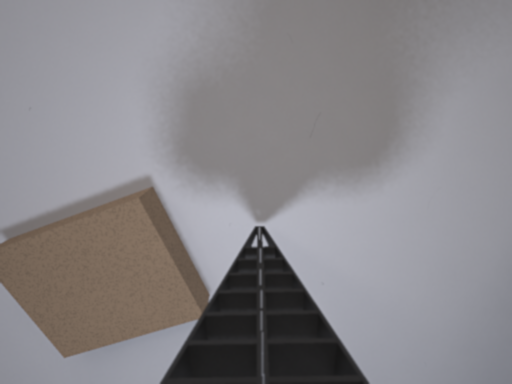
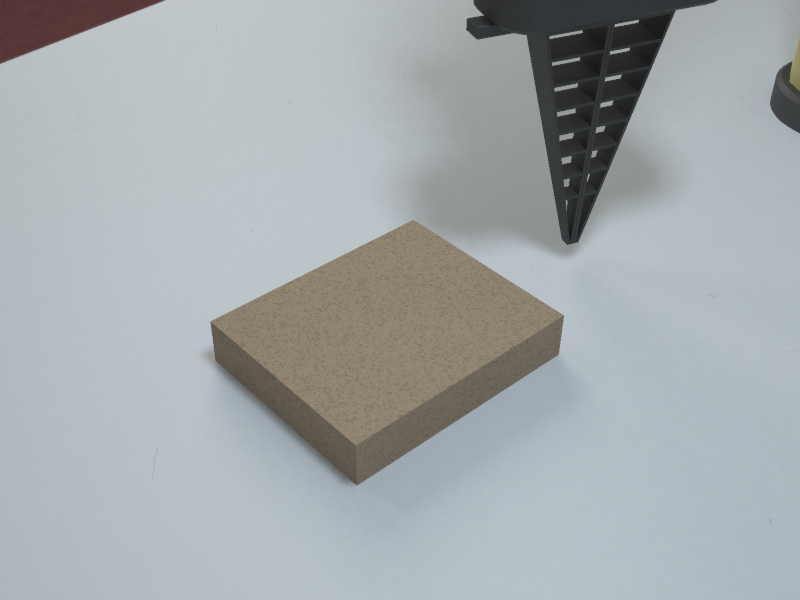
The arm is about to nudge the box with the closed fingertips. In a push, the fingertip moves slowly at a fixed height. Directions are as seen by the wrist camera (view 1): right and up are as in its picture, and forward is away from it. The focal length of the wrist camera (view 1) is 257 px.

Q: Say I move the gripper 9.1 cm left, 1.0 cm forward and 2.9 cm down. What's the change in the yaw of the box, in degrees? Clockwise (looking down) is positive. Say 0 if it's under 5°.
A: 0

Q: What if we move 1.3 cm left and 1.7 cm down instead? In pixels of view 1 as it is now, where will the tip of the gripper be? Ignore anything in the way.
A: (242, 253)

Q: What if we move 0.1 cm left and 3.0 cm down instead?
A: (258, 272)

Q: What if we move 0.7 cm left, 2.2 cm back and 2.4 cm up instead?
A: (248, 195)

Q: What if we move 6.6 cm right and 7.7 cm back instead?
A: (422, 257)
